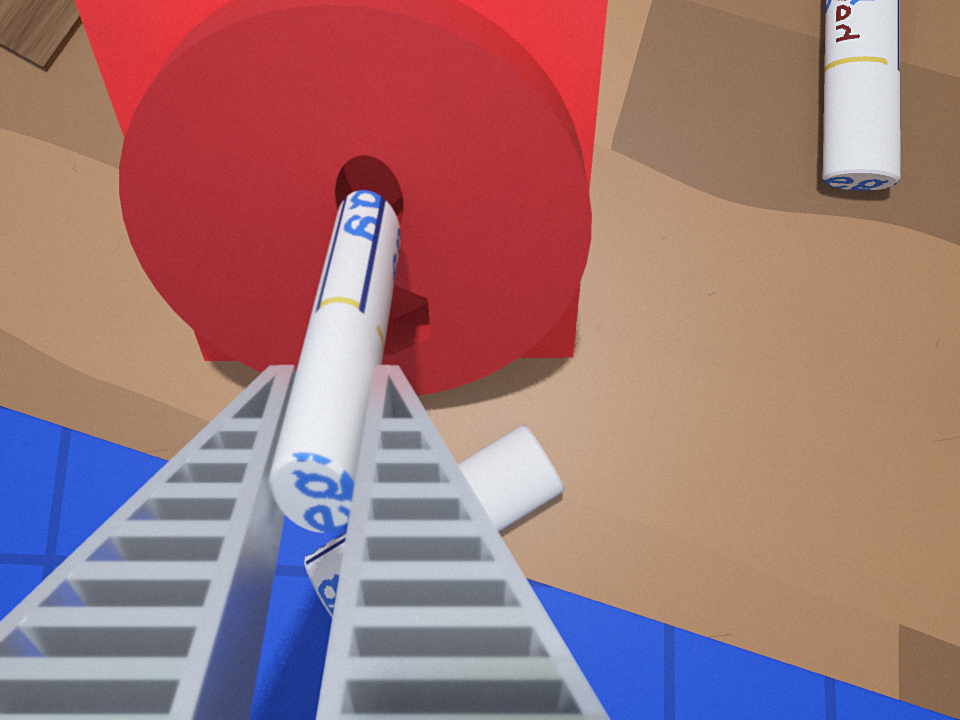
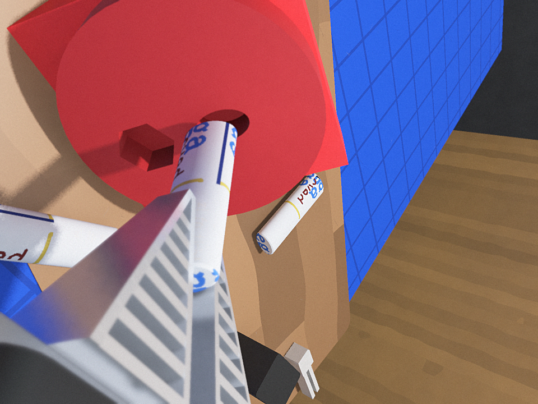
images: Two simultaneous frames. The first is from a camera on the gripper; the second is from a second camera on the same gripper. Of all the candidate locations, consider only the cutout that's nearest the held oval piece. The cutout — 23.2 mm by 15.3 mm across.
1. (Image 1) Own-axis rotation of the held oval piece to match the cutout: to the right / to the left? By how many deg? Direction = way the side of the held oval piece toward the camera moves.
left, 1°

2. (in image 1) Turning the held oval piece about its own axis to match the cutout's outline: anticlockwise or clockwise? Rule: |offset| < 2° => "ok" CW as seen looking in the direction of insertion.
ok

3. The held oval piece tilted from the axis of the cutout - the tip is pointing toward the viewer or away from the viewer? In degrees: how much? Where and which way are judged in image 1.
toward, 1°

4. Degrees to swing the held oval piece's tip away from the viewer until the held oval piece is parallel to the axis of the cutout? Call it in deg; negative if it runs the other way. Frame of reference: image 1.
1

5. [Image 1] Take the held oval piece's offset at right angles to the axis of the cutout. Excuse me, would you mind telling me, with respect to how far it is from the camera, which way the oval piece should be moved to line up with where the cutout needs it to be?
Nearer the camera

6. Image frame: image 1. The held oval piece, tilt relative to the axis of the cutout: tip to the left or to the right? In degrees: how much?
right, 1°
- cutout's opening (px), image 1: (369, 201)
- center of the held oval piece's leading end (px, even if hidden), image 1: (369, 230)
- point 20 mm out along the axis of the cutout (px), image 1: (359, 254)
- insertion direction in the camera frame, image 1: [0.00, -0.70, 0.71]
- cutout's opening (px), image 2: (222, 126)
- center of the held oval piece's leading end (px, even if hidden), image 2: (211, 135)
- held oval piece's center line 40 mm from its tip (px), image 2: (197, 203)
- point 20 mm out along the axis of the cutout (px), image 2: (219, 156)
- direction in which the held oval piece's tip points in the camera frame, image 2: [0.02, -0.69, 0.72]
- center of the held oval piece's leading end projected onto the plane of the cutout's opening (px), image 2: (211, 129)
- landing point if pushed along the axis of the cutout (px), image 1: (371, 218)

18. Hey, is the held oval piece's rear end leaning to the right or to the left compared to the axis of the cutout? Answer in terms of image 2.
left

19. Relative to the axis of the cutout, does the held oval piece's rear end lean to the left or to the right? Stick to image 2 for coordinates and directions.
left
